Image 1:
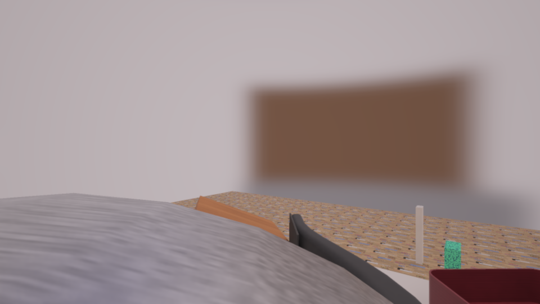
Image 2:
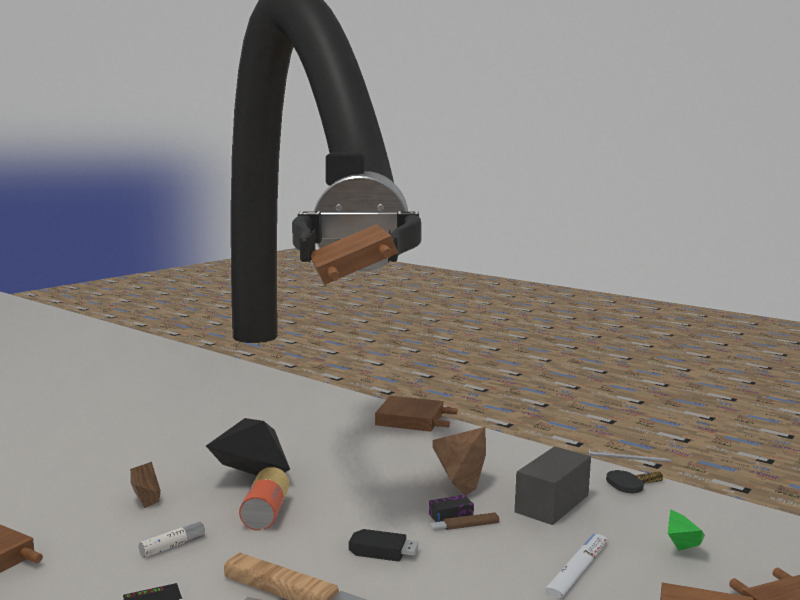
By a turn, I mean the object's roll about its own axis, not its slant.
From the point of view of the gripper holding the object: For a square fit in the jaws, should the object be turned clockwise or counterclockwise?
counterclockwise
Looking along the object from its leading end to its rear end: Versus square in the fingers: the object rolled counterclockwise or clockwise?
counterclockwise
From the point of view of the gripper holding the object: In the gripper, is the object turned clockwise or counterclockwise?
clockwise
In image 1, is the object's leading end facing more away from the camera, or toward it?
away
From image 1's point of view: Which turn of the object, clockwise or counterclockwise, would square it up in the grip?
counterclockwise
